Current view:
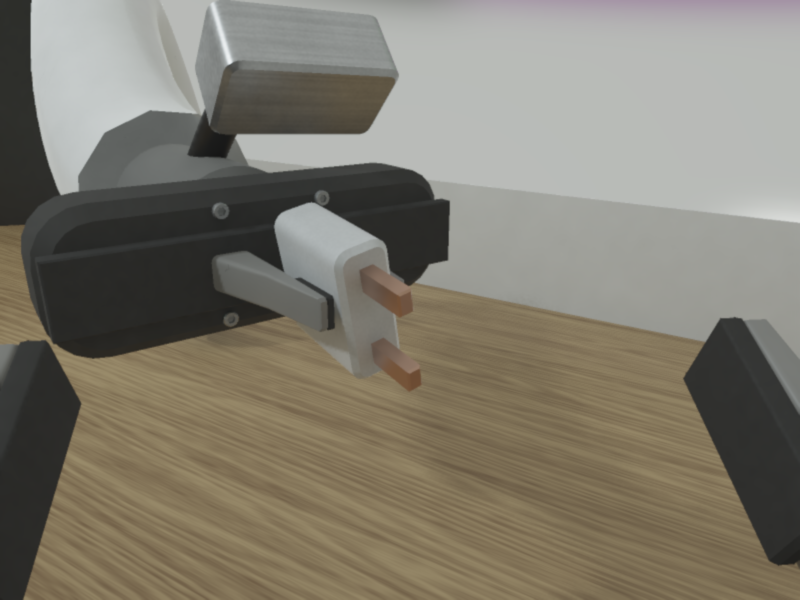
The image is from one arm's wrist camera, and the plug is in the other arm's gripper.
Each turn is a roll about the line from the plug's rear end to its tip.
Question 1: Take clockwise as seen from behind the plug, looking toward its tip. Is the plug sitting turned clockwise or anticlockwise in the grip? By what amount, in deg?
clockwise, 11.8 deg

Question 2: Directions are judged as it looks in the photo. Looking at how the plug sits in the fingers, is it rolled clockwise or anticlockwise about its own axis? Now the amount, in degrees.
anticlockwise, 11.8 deg

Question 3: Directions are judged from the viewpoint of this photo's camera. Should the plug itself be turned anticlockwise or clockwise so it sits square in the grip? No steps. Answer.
clockwise
